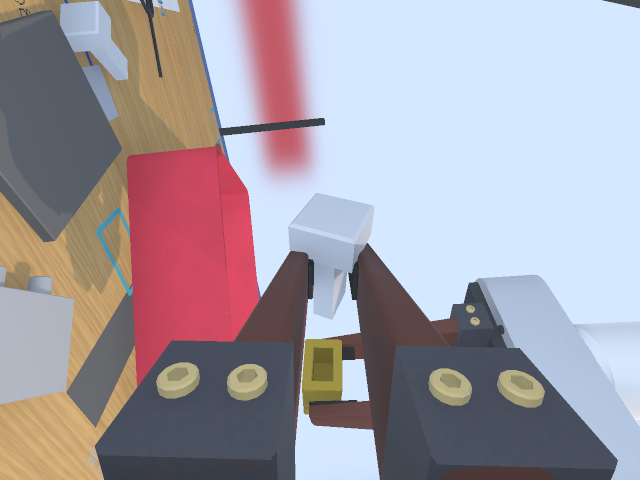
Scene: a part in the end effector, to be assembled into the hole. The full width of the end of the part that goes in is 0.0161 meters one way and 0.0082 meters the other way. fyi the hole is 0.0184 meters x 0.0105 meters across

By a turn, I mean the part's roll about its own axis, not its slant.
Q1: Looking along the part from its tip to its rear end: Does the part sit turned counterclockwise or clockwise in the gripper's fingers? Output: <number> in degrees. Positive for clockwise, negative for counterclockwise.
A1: -21.7
